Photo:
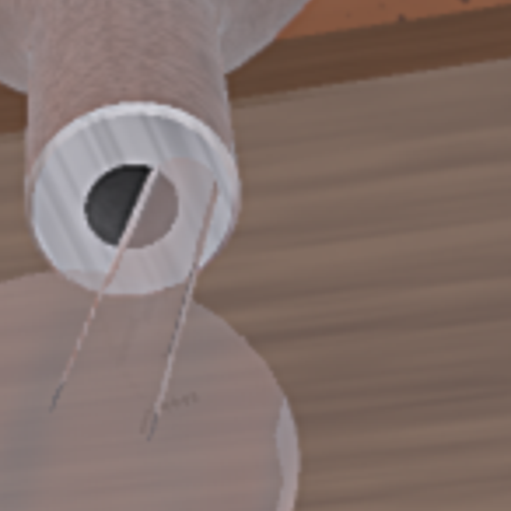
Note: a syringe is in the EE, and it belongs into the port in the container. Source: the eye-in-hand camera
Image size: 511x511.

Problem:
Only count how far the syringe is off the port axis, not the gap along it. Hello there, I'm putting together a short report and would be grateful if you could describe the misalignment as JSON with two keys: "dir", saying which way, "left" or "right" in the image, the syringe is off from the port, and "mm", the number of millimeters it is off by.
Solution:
{"dir": "right", "mm": 2.4}
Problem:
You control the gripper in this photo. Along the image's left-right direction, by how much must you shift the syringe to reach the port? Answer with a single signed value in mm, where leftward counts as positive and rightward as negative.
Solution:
+2.4 mm
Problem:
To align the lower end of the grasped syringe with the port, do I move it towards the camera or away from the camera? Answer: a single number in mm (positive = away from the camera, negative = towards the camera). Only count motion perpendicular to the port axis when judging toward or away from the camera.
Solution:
2.5
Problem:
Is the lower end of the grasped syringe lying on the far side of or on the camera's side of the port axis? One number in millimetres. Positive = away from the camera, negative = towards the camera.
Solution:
-2.5
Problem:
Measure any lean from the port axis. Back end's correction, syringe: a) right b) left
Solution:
a
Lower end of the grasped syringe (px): (181, 191)
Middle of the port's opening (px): (131, 207)
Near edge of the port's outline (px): (128, 164)
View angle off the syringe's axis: 27°
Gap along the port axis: 3.9 mm
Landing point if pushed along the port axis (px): (178, 154)
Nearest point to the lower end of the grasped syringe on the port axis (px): (133, 244)
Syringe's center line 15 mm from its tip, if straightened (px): (196, 352)
